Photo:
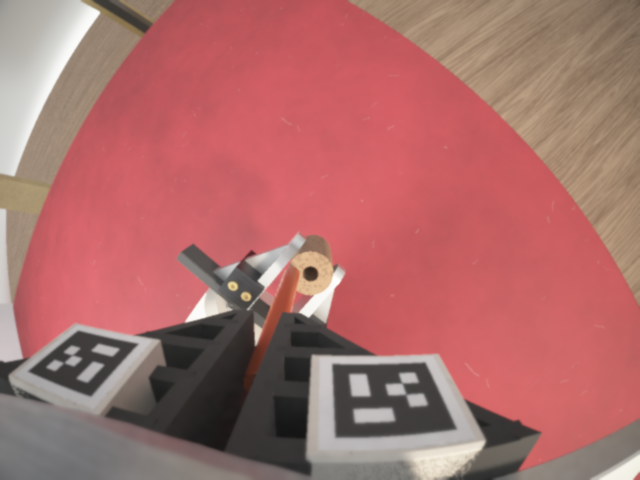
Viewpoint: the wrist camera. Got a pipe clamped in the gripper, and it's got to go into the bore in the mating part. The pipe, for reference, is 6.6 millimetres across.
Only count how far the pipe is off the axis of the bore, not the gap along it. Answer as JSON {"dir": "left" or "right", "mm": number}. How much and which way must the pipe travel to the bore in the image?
{"dir": "right", "mm": 7.7}
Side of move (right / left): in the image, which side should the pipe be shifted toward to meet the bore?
Right
